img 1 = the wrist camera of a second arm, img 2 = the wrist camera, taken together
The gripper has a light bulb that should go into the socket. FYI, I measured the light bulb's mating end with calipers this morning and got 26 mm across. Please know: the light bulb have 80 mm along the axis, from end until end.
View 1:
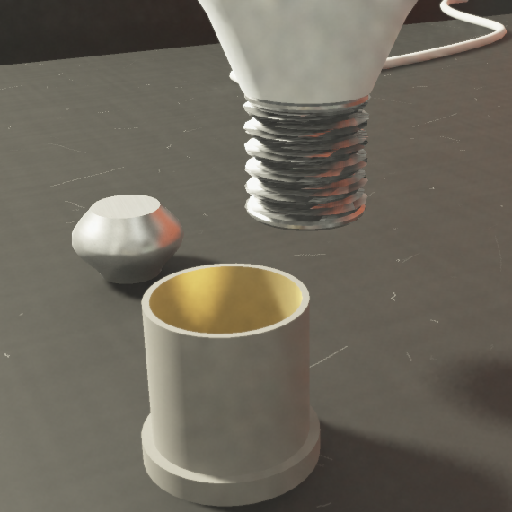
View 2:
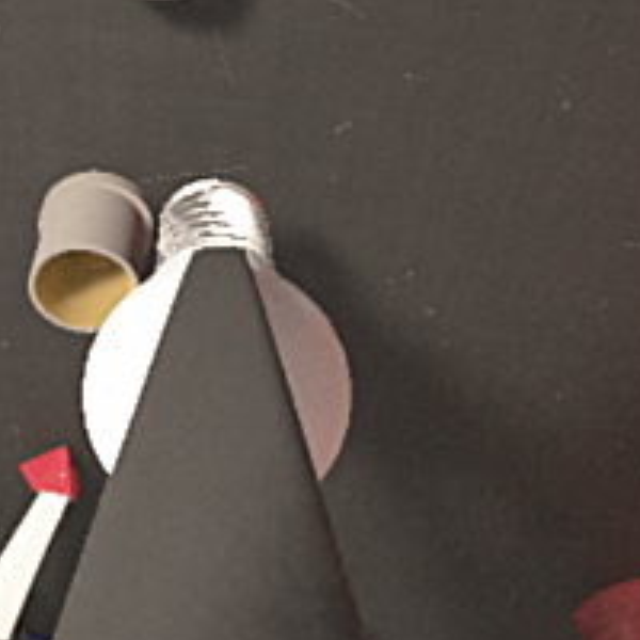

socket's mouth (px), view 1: [226, 297]
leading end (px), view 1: [305, 211]
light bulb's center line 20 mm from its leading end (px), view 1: [306, 118]
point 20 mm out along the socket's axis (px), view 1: [221, 188]
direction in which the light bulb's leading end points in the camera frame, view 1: [0.00, 0.92, 0.39]
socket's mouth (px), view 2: [84, 290]
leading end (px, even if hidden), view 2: [213, 223]
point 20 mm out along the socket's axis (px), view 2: [73, 343]
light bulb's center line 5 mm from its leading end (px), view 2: [214, 235]
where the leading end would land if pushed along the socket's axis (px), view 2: [213, 219]
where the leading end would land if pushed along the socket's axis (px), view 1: [305, 219]
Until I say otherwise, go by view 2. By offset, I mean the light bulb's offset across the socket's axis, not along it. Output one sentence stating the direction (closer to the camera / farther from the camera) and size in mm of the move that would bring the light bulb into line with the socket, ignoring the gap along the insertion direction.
Move it 27 mm farther from the camera.
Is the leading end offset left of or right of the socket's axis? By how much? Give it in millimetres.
30 mm right
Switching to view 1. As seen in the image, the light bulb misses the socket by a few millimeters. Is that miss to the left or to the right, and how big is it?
To the right, 16 mm
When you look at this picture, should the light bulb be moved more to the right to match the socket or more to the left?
left
